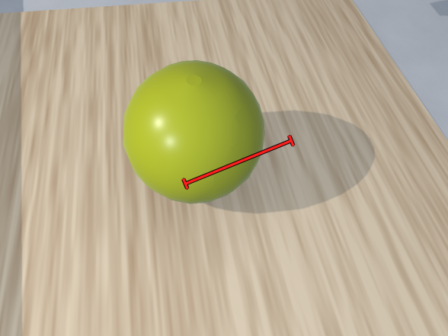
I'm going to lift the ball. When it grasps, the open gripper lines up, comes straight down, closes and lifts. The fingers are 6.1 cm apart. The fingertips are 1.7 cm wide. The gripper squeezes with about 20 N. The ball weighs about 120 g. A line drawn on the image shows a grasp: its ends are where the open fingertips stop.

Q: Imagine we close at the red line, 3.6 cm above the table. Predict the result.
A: A finger hits the ball on the way in.
